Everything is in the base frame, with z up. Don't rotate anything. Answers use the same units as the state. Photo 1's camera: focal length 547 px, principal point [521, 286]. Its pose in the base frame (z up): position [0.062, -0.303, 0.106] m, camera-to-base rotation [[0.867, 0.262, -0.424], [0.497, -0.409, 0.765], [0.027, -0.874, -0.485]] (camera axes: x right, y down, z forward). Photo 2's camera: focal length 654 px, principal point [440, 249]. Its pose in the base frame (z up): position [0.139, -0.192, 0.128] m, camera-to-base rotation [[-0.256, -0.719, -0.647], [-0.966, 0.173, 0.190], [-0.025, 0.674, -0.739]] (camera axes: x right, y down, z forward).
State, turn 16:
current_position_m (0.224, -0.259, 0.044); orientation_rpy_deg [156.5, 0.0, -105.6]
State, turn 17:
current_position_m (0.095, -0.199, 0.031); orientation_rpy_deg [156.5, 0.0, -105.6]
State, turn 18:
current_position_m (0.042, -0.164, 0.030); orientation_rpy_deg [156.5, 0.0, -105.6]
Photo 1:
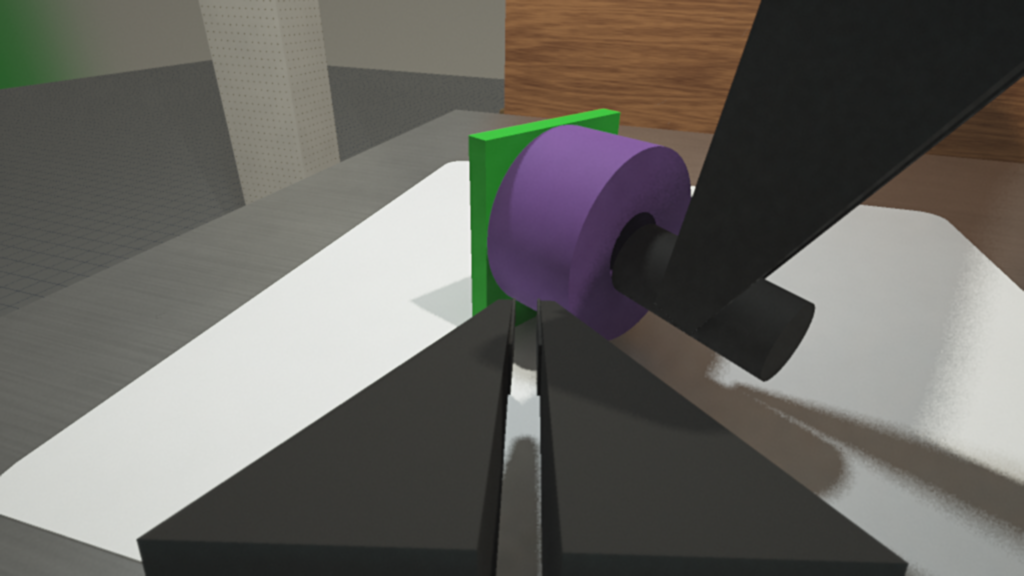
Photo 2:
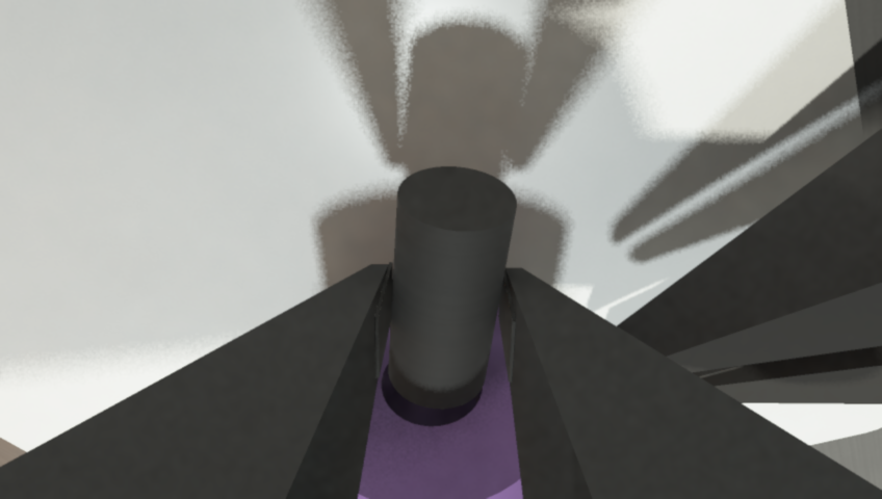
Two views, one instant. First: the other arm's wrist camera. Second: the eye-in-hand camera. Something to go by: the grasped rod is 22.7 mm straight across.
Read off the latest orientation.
[156.5, 0.0, -105.6]
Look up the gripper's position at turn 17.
(0.095, -0.199, 0.031)
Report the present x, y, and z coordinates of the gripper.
(0.042, -0.164, 0.030)
